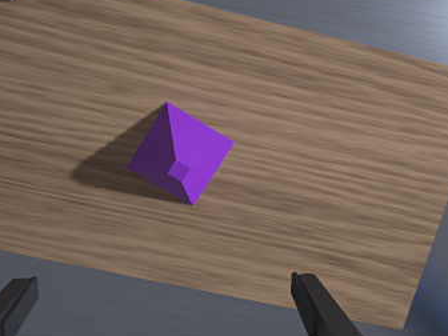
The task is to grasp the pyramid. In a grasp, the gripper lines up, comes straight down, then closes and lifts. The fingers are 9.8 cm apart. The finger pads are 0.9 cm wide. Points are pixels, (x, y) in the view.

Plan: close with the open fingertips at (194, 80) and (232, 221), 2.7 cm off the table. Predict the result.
The fingers miss it, and close on air.
